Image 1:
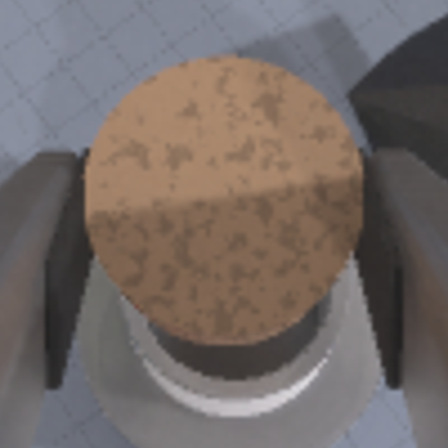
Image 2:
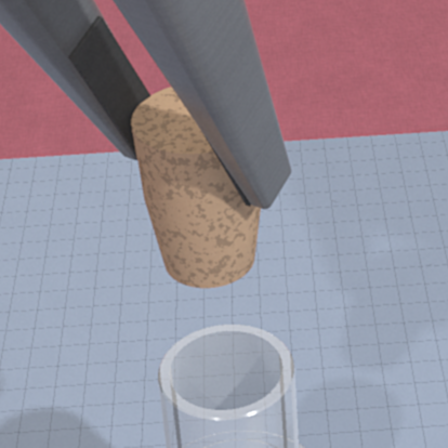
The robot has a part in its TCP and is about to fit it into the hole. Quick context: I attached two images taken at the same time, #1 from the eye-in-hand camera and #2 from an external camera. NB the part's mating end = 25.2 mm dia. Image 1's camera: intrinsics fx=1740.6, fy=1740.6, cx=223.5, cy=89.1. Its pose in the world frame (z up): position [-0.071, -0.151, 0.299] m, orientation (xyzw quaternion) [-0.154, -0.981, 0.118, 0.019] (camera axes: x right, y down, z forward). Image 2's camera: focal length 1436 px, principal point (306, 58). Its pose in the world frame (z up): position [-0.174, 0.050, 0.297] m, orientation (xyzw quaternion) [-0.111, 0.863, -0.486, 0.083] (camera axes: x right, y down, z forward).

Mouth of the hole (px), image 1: (235, 281)
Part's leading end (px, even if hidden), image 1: (224, 250)
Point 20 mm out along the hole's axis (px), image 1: (236, 260)
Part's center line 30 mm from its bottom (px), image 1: (224, 205)
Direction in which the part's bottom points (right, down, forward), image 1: [0.00, 0.24, 0.97]
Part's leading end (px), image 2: (209, 258)
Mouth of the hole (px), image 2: (226, 369)
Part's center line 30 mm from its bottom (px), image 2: (199, 144)
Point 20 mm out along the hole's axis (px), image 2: (220, 301)
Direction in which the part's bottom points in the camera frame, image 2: [0.04, 0.86, 0.51]
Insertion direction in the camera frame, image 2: [0.04, 0.86, 0.51]
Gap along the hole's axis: 32 mm
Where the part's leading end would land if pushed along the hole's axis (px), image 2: (219, 368)
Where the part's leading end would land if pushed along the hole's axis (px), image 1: (224, 286)

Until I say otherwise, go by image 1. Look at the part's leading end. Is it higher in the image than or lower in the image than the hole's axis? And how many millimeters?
Lower, 1 mm

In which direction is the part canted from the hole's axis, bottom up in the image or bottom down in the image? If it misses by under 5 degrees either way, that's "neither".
neither

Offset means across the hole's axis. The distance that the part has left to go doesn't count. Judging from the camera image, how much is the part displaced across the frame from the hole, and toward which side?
1 mm toward the left

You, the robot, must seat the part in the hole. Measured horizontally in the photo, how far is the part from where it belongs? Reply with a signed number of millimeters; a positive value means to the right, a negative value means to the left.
-1 mm
